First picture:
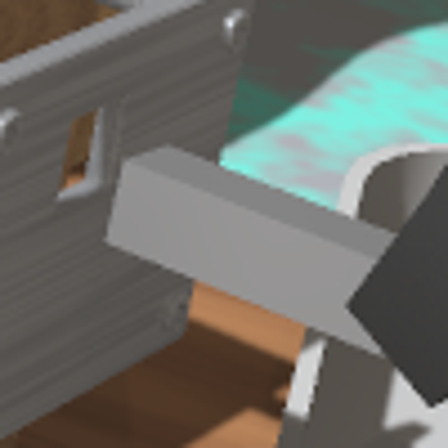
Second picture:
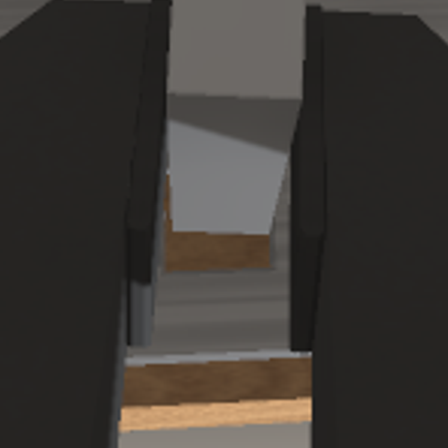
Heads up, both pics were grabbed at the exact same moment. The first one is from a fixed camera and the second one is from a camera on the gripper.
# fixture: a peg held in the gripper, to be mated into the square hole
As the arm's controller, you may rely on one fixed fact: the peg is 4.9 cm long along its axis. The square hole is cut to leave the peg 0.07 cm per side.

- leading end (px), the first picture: [135, 192]
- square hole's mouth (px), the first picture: [91, 156]
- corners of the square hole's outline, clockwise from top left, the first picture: [73, 123], [125, 99], [107, 189], [55, 214]
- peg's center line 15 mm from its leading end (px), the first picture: [260, 242]
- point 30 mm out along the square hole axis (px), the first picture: [341, 260]
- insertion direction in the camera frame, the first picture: [-0.77, -0.32, 0.55]
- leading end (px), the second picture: [223, 186]
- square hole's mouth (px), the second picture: [216, 216]
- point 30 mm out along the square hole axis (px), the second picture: [220, 139]
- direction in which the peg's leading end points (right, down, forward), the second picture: [-0.10, 0.33, 0.94]
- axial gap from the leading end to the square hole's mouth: 6.2 mm
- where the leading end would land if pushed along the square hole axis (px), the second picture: [222, 200]
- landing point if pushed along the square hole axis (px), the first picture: [85, 172]
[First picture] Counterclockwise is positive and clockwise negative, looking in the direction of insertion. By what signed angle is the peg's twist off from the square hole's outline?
-4.7°
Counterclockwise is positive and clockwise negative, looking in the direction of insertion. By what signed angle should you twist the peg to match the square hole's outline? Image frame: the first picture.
+4.7°
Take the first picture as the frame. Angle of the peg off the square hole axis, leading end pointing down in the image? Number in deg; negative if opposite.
0.7
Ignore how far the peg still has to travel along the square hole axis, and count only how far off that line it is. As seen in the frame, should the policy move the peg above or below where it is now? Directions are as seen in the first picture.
Above
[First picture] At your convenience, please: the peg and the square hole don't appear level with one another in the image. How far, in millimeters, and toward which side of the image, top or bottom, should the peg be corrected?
Toward the top, 1.7 mm
